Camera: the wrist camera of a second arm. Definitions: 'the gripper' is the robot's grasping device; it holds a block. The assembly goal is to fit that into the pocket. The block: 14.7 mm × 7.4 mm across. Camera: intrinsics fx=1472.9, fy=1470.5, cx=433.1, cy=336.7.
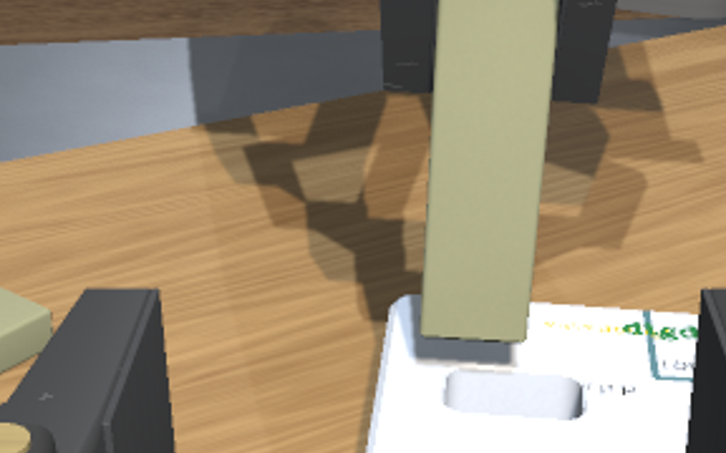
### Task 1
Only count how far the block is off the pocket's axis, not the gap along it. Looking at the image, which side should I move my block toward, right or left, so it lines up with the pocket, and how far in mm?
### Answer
Right, 6 mm

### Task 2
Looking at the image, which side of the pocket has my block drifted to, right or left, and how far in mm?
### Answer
Left, 6 mm

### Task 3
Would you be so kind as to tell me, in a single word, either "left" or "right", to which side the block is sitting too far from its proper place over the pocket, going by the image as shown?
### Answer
left

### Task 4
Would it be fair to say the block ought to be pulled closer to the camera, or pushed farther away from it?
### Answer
pulled

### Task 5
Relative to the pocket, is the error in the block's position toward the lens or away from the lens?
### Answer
Away from the lens

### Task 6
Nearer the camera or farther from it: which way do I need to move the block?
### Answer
Nearer the camera.
